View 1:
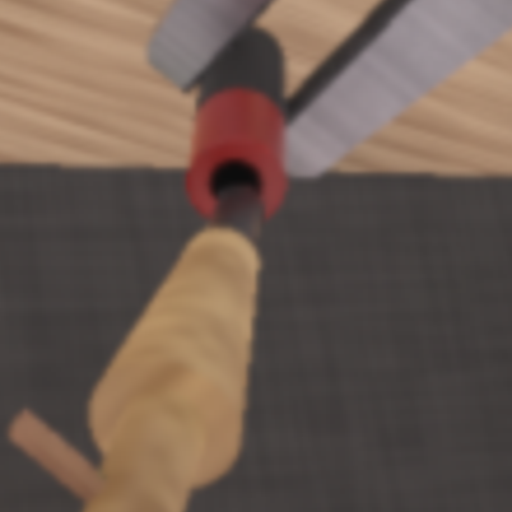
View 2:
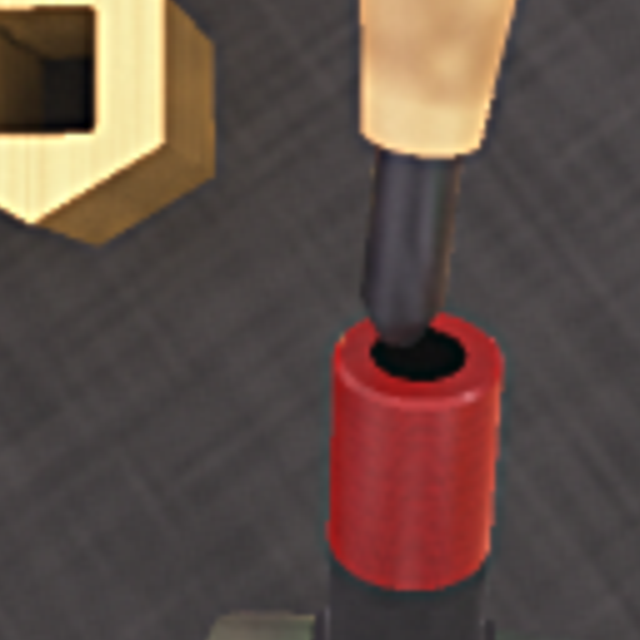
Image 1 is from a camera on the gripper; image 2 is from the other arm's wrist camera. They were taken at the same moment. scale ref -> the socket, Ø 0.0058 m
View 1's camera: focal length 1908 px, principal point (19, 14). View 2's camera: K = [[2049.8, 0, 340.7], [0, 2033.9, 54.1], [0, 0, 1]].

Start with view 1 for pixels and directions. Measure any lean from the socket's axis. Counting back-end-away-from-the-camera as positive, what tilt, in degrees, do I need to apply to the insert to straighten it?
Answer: -5.3 degrees
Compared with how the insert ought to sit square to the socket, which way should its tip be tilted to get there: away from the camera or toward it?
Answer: Away from the camera
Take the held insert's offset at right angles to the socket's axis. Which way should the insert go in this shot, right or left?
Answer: It should go left.
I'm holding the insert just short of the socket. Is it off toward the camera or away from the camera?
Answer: It's off away from the camera.
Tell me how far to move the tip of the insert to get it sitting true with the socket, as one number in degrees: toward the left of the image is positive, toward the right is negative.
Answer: 8.2°
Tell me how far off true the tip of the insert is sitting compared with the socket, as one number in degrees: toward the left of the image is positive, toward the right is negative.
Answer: -8.2°
